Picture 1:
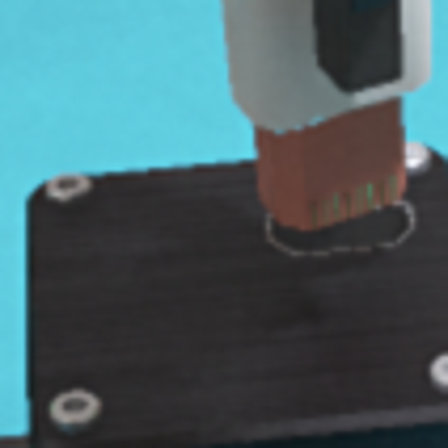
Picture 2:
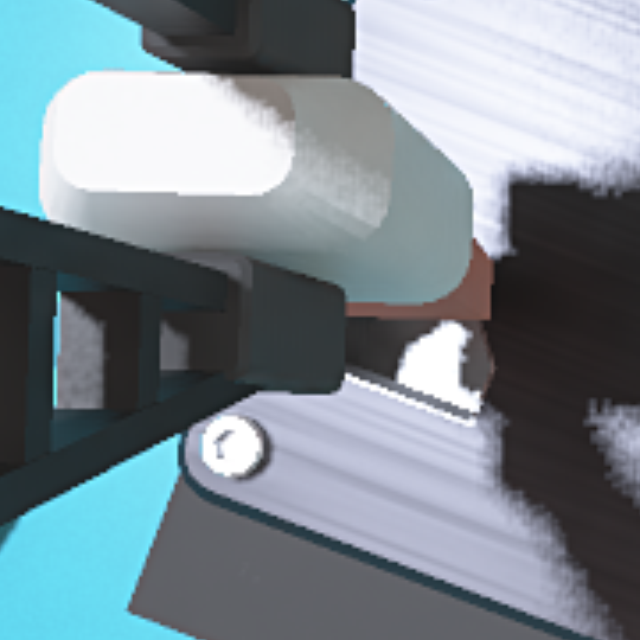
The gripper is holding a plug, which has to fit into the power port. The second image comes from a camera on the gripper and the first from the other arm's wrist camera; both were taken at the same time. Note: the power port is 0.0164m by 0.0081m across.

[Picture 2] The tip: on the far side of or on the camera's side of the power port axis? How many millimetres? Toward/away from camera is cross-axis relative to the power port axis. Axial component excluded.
1 mm to the camera's side
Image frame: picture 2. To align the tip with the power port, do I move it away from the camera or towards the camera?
away
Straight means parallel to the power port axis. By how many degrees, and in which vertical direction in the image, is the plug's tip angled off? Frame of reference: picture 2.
5° down
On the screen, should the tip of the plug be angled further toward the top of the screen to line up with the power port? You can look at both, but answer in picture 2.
Yes
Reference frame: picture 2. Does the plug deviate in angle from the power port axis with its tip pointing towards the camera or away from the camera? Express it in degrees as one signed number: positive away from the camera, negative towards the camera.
0
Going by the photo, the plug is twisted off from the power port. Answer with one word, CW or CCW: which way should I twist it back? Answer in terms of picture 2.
CW
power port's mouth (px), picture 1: (341, 229)
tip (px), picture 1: (339, 198)
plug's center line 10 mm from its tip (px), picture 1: (334, 125)
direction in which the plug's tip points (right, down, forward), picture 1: [0.01, 0.65, 0.76]
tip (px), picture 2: (391, 269)
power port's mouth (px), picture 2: (396, 342)
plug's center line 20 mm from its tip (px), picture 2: (298, 211)
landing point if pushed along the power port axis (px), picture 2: (424, 281)
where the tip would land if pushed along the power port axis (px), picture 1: (343, 256)
